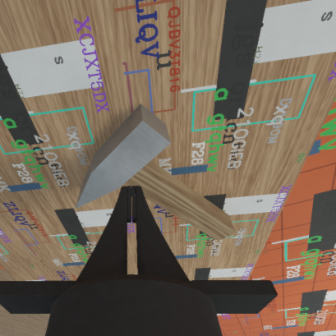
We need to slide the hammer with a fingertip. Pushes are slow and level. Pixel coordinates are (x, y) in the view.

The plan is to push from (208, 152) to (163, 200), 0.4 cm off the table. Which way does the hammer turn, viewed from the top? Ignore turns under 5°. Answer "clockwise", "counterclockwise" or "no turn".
clockwise
